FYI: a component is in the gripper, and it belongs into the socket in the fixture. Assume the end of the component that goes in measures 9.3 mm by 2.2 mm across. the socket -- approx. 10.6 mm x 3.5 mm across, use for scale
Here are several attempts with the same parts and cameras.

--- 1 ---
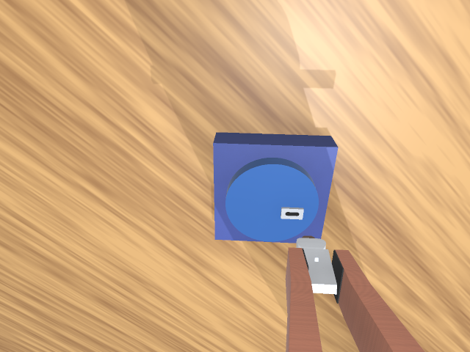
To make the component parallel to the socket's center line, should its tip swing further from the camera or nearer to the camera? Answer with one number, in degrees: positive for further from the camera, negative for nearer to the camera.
-17
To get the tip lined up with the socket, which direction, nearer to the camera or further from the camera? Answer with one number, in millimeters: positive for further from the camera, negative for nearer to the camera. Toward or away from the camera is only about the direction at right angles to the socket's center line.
-7.8
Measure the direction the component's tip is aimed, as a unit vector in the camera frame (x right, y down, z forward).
[0.12, -0.20, 0.97]
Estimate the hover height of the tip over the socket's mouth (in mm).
19.6 mm

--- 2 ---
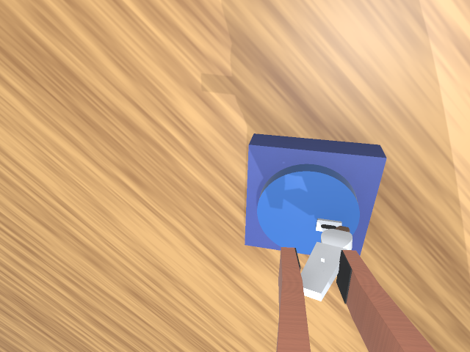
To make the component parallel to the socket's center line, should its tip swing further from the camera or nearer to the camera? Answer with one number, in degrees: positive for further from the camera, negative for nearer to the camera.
-6
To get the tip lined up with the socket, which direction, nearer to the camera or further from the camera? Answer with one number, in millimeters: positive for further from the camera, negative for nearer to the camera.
1.1
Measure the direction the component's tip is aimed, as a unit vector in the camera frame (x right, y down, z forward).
[0.54, -0.39, 0.74]
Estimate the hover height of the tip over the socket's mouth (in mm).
3.1 mm

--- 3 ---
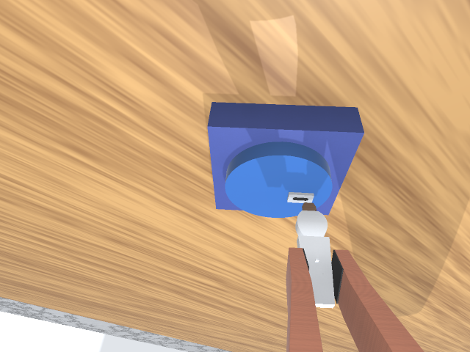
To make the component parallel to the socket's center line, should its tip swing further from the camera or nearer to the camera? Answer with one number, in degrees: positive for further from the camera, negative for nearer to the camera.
-3
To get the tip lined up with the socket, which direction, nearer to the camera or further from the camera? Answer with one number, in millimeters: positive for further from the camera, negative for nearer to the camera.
-1.3
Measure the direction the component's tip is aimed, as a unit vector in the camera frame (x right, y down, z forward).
[0.06, -0.75, 0.66]
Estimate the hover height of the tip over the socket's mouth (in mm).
3.0 mm

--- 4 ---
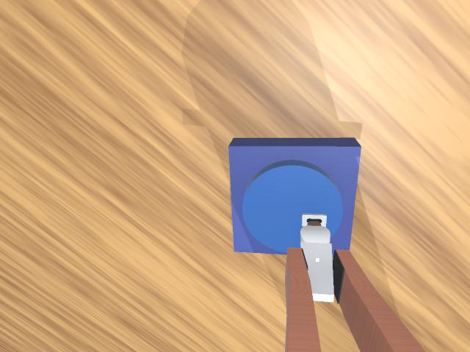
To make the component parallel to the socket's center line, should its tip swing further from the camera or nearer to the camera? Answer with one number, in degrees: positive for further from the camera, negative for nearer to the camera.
4
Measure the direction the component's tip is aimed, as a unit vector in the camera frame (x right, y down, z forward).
[0.18, -0.45, 0.88]
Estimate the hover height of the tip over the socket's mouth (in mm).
1.4 mm

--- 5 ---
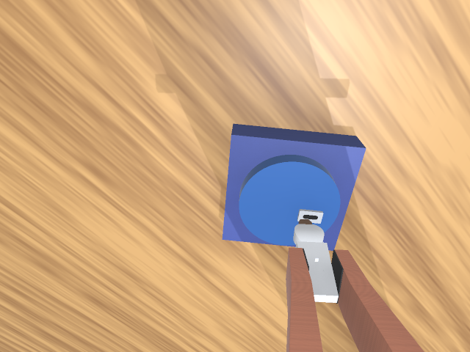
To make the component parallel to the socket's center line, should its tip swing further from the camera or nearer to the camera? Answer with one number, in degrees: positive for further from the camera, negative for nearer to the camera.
0
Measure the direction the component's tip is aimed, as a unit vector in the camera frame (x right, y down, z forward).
[0.05, -0.48, 0.88]
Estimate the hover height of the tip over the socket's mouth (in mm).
2.4 mm
